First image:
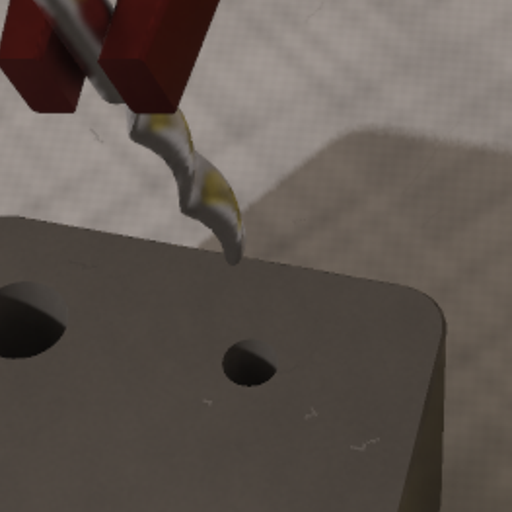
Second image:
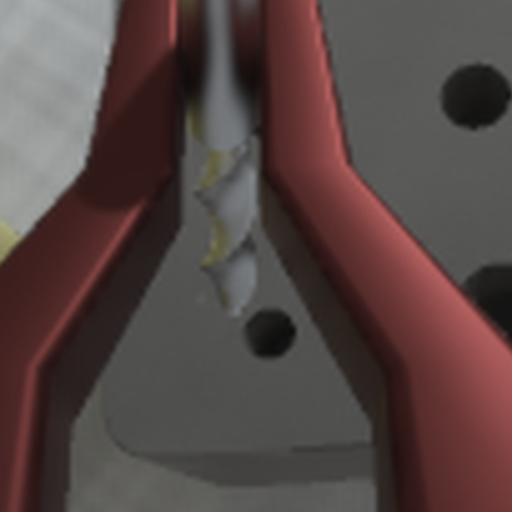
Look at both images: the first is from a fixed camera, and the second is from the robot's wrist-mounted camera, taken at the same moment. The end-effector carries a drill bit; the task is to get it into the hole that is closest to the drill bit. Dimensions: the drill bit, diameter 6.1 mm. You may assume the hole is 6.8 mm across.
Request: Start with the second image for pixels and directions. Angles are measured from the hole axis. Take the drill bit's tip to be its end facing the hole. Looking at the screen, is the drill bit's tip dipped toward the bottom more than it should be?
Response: Yes

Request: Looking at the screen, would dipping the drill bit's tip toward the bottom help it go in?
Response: No

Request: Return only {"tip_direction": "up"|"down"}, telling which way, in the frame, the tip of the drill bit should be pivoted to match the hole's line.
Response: {"tip_direction": "up"}

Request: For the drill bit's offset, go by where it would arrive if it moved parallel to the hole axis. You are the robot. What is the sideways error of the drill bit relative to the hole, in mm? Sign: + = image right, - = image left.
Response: +1 mm

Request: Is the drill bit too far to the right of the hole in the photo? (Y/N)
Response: Y

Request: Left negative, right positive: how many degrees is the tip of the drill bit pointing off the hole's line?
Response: -14°

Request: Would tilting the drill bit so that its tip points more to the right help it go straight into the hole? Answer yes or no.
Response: yes
